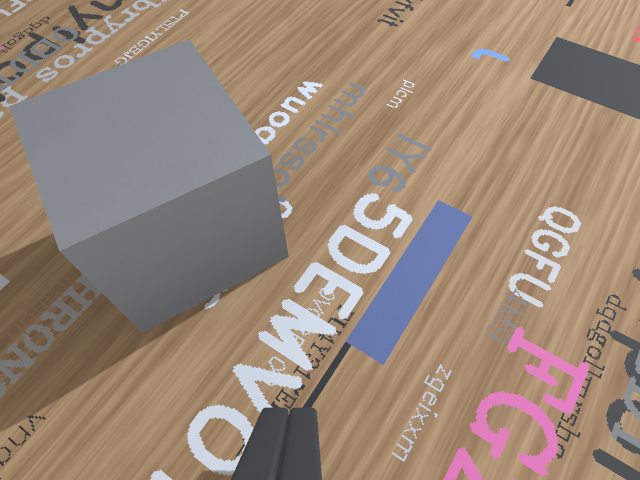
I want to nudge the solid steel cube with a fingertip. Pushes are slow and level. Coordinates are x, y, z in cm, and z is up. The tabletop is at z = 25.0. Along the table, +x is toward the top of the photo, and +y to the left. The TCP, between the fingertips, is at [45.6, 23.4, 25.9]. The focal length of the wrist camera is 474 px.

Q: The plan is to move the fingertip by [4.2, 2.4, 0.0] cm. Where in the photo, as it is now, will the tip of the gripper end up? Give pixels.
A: [205, 262]

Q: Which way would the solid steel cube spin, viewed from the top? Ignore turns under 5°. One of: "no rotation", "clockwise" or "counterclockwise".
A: no rotation

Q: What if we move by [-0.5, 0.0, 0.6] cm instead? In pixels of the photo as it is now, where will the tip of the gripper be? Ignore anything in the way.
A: [286, 449]

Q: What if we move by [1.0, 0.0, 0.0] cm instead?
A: [290, 383]
